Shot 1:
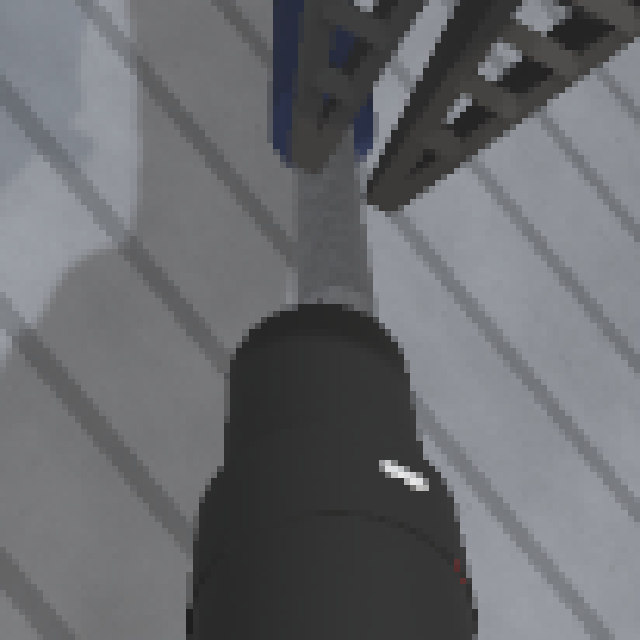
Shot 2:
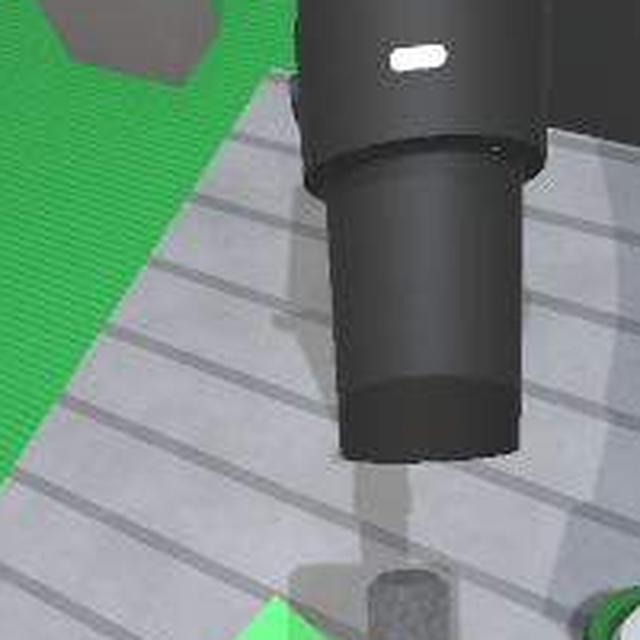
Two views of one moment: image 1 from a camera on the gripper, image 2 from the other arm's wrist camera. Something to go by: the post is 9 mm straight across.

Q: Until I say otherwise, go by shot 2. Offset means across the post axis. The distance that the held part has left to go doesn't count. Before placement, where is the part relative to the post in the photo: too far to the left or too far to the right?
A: It's too far to the right.
